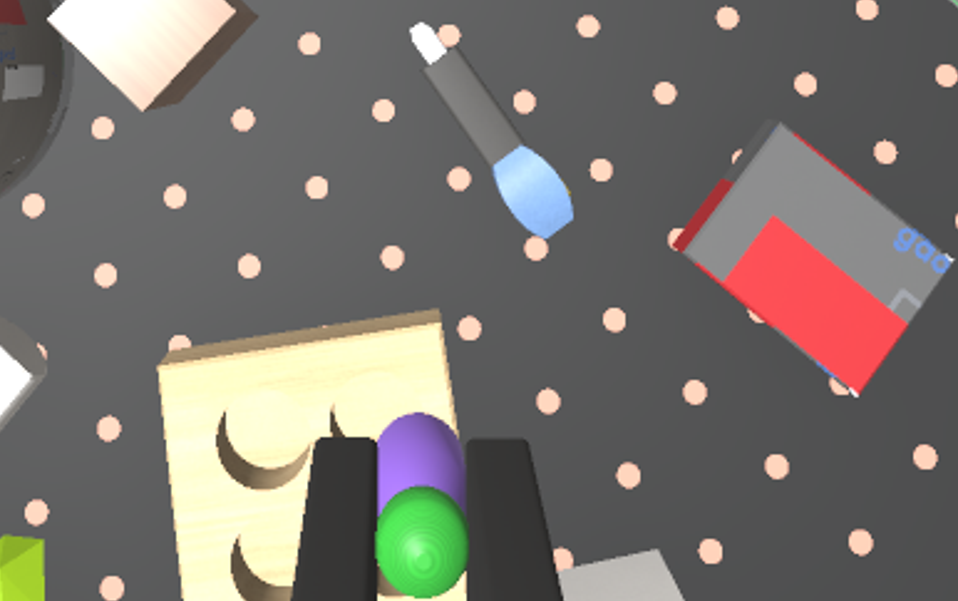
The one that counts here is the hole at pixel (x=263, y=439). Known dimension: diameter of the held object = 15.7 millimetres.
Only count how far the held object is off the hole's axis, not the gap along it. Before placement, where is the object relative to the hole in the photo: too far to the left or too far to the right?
It's too far to the right.

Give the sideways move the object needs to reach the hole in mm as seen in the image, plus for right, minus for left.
-27.9 mm
